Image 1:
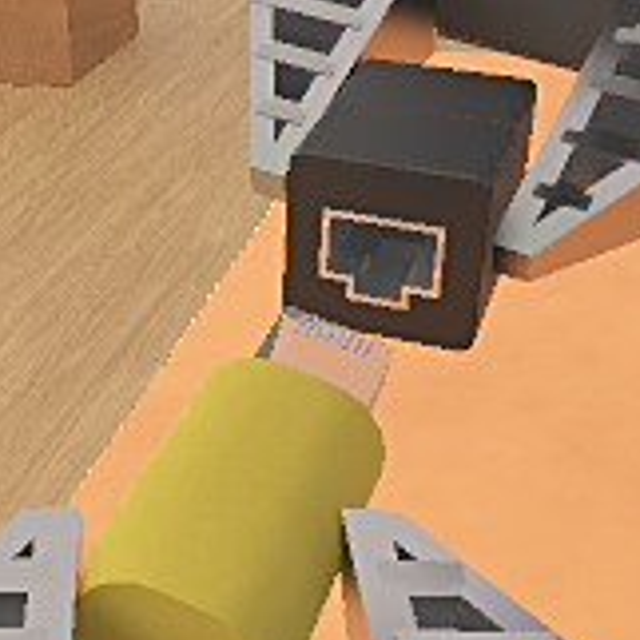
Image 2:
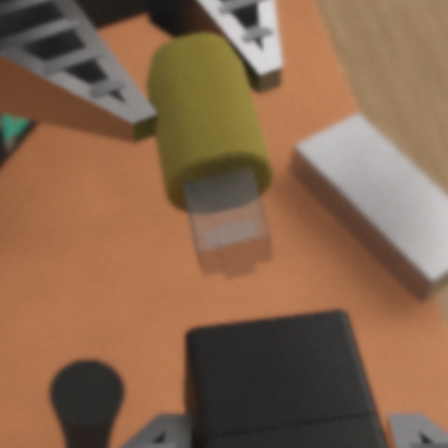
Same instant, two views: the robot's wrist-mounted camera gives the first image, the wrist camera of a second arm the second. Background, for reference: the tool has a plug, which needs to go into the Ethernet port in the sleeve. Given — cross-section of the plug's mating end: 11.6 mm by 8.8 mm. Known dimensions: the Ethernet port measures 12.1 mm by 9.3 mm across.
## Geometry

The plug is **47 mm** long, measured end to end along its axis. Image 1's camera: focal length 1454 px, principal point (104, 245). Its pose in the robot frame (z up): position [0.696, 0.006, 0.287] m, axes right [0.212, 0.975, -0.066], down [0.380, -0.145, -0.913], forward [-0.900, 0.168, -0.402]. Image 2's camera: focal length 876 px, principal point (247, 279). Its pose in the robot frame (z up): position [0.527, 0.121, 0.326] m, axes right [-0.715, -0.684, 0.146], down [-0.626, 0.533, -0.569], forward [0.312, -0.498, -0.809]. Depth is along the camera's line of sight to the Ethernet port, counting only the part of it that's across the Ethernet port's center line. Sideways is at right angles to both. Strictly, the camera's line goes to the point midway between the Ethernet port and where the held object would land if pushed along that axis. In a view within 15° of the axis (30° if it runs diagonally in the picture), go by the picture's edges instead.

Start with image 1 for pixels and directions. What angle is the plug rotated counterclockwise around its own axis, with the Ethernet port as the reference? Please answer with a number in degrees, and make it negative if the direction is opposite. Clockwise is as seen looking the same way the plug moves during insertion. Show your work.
Across its leading end, its midline runs from (279, 329) to (387, 372)
Matched to the Ethernet port, that would run from (277, 339) to (389, 362)
So it's rolled about 12° clockwise
Final answer: -12

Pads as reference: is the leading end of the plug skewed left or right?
Right
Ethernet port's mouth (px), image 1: (380, 253)
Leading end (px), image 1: (332, 350)
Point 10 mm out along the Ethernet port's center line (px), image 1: (358, 293)
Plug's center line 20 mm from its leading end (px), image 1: (273, 458)
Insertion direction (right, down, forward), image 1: [0.39, -0.42, 0.81]
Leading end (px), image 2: (236, 257)
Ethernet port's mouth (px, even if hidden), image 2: (261, 358)
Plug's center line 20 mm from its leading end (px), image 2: (215, 164)
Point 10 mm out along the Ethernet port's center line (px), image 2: (248, 301)
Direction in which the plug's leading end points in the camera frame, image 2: [0.19, 0.80, -0.57]
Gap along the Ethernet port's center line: 19.7 mm
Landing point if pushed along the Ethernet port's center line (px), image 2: (260, 364)
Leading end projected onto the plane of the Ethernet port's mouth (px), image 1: (379, 265)

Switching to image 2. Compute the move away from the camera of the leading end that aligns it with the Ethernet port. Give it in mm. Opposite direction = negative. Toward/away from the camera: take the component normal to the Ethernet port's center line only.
-1.6
